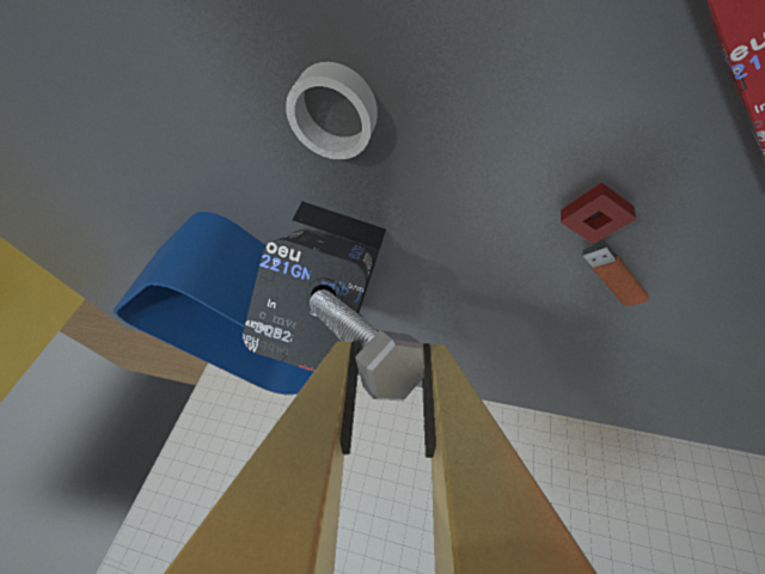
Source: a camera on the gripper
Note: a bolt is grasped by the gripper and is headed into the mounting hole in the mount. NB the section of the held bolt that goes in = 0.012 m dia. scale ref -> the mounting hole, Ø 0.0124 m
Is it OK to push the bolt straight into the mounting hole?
Not yet. Tilt the bolt's tail end 29° to the left, pivoting on its leading end. Move the bolt 1.0 mm toward the top of the picture. Then guide it straight in.
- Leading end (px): (321, 302)
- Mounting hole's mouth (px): (323, 296)
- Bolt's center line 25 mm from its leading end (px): (341, 319)
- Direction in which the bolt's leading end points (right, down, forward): [-0.45, -0.25, 0.86]
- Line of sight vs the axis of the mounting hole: 20°
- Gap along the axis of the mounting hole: 5.1 mm
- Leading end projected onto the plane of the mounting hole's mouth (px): (323, 298)
